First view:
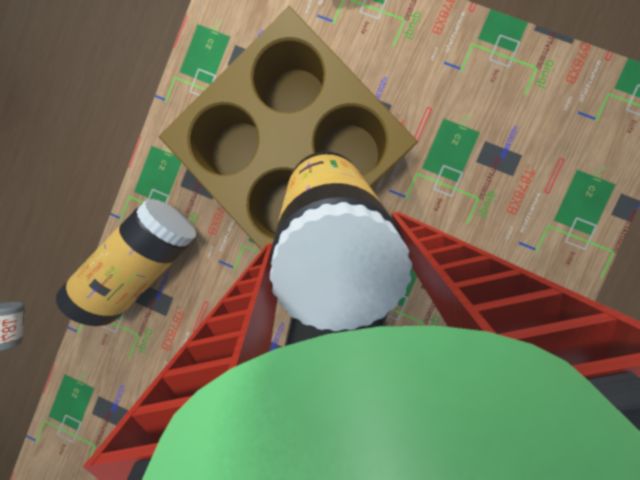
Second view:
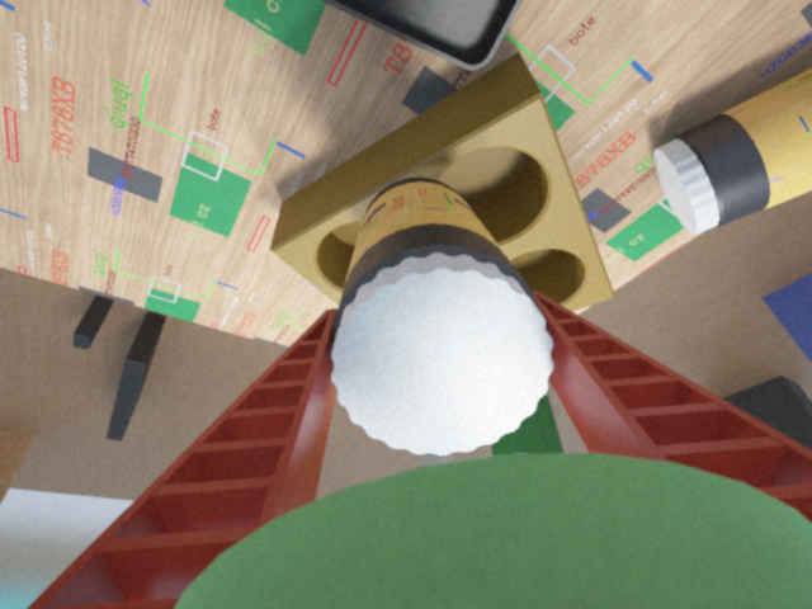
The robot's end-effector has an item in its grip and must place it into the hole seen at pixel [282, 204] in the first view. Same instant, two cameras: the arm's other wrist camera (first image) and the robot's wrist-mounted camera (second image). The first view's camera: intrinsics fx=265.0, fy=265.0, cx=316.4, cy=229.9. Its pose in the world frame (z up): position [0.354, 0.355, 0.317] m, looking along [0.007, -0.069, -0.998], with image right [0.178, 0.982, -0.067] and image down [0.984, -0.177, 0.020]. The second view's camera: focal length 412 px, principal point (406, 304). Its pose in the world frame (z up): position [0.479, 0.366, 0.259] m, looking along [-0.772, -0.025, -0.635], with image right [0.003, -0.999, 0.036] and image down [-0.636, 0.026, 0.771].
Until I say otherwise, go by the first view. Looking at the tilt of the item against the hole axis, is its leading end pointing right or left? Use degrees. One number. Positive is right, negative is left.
-5

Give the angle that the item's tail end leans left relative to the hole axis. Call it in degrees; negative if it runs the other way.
-5

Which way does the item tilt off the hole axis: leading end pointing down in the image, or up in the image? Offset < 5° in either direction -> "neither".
Up

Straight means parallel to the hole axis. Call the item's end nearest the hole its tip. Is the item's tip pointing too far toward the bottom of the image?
No

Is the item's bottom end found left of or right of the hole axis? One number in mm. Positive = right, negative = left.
43

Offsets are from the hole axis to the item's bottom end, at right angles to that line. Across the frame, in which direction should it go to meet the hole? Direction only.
left

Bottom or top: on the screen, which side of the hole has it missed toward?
top

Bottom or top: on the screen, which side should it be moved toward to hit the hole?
bottom
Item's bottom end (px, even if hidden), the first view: (324, 187)
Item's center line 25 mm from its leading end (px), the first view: (326, 196)
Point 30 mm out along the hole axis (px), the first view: (276, 202)
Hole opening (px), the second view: (489, 203)
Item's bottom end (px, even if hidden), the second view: (417, 234)
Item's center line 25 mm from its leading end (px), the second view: (420, 247)
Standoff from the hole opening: 20 mm
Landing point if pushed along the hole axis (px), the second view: (415, 212)
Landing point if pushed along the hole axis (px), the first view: (325, 190)
